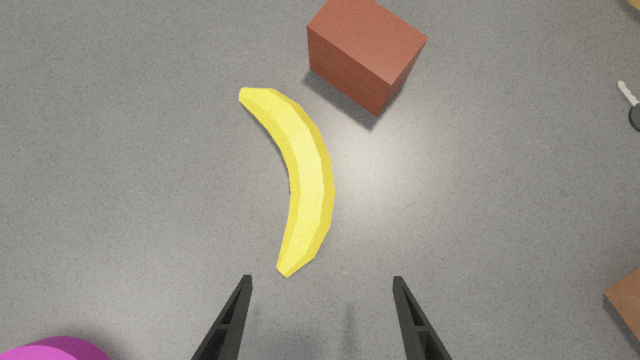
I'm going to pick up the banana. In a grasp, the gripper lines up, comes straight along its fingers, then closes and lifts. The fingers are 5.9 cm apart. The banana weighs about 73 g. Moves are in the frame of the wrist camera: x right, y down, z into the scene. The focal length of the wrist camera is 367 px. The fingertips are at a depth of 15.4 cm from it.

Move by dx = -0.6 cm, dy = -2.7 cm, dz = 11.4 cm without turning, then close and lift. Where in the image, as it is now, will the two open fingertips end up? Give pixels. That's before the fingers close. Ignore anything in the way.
[272, 201] and [353, 201]

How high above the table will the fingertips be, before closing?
0.7 cm

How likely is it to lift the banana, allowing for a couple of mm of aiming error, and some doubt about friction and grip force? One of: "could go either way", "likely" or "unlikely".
likely
